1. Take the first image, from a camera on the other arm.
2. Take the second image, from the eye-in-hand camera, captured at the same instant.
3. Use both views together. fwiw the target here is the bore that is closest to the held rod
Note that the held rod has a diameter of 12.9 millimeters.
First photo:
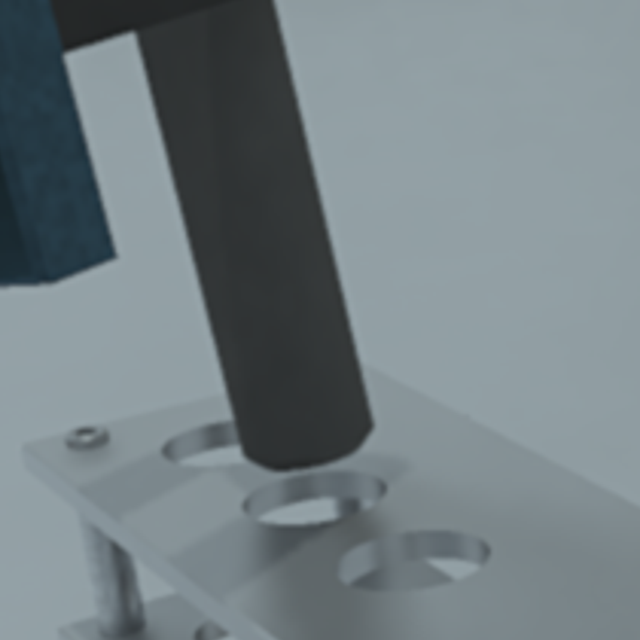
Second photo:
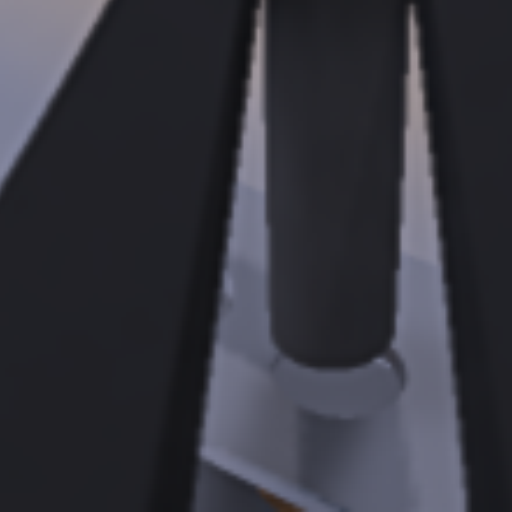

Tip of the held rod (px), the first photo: [312, 454]
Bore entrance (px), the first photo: [315, 496]
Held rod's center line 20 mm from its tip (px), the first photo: [263, 256]
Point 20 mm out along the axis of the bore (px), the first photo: [285, 299]
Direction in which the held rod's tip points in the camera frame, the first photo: [0.15, 0.93, 0.32]
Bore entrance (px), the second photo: [340, 371]
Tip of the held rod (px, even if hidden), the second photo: [332, 337]
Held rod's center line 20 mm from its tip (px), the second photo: [334, 205]
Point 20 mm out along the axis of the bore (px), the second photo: [366, 245]
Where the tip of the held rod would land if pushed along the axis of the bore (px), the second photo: [328, 357]
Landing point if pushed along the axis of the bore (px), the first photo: [317, 487]

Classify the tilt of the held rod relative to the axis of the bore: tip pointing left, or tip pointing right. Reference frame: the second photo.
Right

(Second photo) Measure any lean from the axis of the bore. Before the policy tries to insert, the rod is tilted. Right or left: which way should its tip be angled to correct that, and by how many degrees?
Left, 7 degrees

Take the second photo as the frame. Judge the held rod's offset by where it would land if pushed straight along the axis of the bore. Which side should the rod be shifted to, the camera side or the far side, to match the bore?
The camera side, 1.9 mm.

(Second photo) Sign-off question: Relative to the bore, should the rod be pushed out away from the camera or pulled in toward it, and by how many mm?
In toward the camera, 1.9 mm

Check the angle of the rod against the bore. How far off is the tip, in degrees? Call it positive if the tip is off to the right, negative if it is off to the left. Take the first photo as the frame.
+5°
